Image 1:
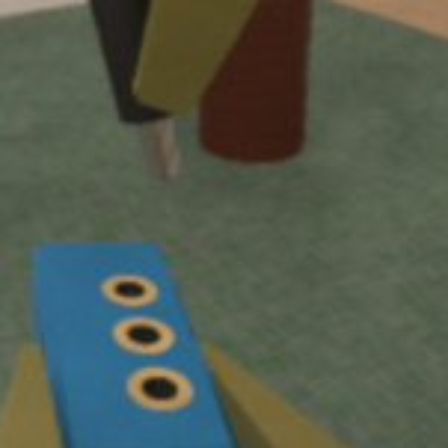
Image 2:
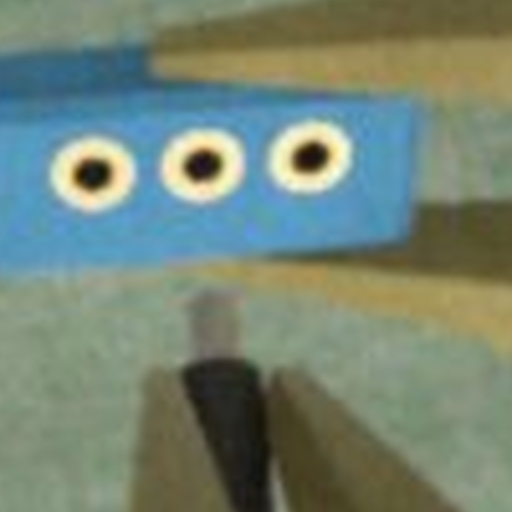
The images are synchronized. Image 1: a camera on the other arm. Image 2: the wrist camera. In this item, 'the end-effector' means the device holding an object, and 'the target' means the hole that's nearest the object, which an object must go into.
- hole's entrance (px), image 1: (143, 334)
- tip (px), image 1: (165, 175)
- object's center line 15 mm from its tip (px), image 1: (145, 87)
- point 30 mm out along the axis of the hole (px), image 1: (163, 176)
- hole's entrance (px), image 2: (202, 166)
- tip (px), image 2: (210, 297)
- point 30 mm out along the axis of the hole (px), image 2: (235, 308)
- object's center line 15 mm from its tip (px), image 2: (220, 412)
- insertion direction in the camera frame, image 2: [0.00, -0.54, 0.84]
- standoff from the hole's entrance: 28.9 mm
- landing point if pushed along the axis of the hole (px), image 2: (182, 161)
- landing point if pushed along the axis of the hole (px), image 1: (146, 325)
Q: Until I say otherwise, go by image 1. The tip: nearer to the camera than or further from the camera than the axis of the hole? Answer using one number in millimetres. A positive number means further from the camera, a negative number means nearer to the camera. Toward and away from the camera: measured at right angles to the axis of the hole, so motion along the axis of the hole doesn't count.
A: +2.9
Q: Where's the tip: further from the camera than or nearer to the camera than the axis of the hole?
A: further
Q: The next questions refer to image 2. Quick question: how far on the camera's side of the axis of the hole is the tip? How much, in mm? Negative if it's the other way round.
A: +1.5
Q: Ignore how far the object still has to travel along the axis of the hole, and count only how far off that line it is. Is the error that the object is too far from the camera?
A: No
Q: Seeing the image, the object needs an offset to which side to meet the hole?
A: The right
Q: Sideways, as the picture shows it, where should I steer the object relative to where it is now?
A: Further right
